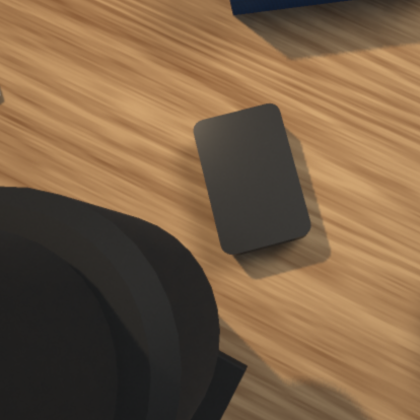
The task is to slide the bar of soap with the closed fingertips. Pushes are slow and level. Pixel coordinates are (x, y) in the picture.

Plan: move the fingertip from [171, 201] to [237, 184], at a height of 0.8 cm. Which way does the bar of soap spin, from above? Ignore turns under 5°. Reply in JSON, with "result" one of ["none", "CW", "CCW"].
{"result": "none"}
